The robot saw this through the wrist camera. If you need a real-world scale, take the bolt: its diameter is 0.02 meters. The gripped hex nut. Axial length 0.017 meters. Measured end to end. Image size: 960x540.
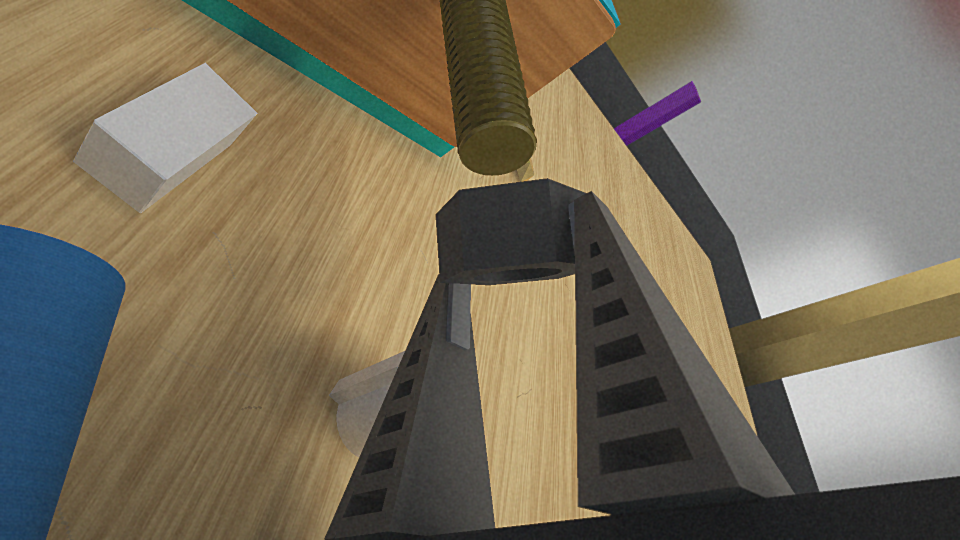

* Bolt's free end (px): x=497, y=152
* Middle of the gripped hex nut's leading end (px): x=511, y=203
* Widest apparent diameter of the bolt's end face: 74 px
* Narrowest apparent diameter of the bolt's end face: 49 px
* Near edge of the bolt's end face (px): x=493, y=126
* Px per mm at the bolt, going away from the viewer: 2.7
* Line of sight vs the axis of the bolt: 49°
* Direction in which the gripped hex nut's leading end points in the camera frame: [-0.08, -0.99, 0.14]
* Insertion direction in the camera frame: [-0.11, -0.88, 0.46]
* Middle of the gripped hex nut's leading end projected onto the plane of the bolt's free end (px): x=502, y=155
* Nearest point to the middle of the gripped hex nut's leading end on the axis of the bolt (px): x=506, y=200
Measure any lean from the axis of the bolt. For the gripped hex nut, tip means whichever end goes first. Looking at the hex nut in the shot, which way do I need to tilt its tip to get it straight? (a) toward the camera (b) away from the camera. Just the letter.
b
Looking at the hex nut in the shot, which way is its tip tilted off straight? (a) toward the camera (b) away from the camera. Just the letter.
a
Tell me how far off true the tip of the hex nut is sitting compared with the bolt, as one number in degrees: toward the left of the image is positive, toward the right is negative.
-5°
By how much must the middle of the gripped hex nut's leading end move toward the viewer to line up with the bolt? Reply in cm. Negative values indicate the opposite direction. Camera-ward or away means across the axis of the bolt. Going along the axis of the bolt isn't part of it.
0.2
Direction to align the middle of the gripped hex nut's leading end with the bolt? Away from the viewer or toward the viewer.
Toward
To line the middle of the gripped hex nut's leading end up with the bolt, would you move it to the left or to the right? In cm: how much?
Left, 0.1 cm
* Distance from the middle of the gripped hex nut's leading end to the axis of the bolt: 0.2 cm
